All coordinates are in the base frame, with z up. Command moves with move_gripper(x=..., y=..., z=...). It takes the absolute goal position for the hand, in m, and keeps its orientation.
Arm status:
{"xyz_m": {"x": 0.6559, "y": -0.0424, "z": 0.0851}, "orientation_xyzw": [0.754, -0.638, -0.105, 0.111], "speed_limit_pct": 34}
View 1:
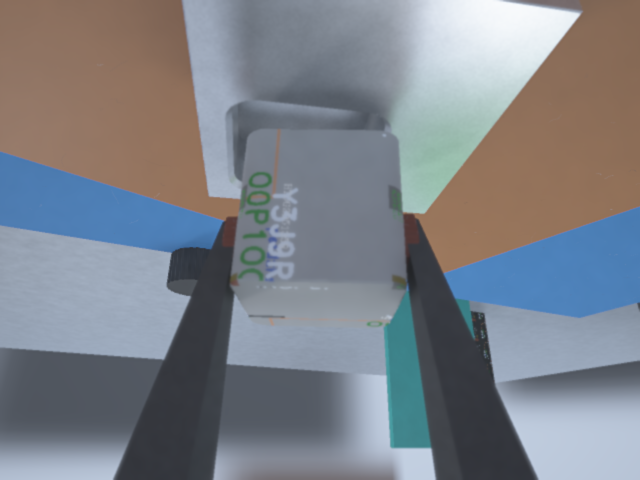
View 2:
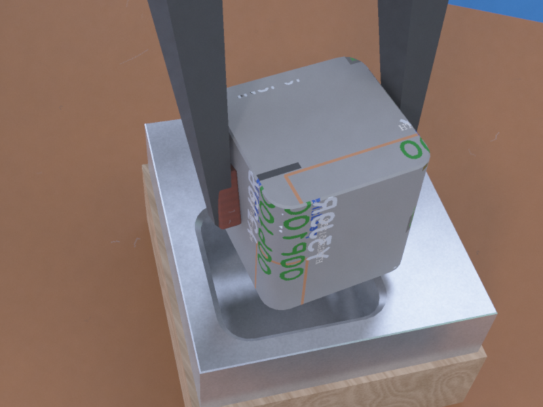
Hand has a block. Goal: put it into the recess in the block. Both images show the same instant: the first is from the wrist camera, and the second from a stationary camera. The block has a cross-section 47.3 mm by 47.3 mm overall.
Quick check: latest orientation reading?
[0.754, -0.638, -0.105, 0.111]

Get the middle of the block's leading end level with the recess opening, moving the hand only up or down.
move_gripper(x=0.6559, y=-0.0424, z=0.0776)
